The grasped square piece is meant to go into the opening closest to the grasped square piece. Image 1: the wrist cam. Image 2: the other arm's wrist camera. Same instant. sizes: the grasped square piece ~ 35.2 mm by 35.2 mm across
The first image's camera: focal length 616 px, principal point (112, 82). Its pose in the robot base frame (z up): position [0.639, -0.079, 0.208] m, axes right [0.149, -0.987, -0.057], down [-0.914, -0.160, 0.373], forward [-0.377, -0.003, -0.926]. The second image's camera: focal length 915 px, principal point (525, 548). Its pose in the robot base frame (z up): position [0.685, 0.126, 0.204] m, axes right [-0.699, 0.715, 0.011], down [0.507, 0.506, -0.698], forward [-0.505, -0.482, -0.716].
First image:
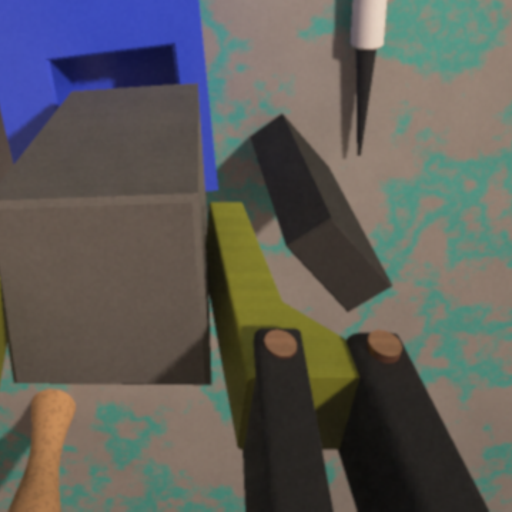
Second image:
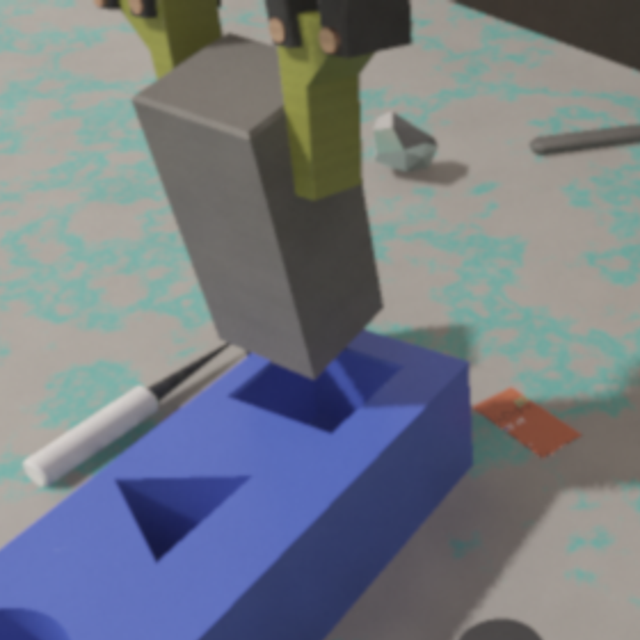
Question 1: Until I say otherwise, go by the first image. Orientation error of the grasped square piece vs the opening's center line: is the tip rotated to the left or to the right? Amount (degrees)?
Right, 4.8 degrees

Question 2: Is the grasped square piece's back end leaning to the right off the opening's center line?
No

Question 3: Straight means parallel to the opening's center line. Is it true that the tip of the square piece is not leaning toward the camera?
Yes

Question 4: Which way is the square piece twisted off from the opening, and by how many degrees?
Clockwise, 2.1°

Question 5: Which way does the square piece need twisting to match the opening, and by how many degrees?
Counterclockwise, 2.1°

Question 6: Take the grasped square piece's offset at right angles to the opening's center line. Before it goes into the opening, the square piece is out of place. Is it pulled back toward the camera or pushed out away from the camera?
Pushed out

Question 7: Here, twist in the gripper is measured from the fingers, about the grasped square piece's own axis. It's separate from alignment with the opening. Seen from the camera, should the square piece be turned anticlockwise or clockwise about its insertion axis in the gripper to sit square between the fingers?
Clockwise

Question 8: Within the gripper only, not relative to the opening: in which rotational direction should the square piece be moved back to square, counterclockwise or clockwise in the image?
Clockwise
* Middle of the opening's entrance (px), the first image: (119, 110)
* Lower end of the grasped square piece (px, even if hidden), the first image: (139, 146)
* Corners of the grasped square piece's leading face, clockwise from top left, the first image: (76, 93), (194, 86), (202, 198), (88, 202)
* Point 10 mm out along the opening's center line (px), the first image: (117, 125)
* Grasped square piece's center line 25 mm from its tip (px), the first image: (130, 180)
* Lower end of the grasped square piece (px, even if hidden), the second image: (303, 326)
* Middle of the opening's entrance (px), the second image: (317, 381)
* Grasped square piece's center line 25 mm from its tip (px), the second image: (285, 257)
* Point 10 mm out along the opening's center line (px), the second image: (312, 353)
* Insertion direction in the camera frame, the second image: [-0.01, 0.70, 0.72]
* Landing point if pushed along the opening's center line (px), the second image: (311, 367)
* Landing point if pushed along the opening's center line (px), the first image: (140, 123)

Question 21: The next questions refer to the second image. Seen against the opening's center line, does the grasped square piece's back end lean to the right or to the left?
Left
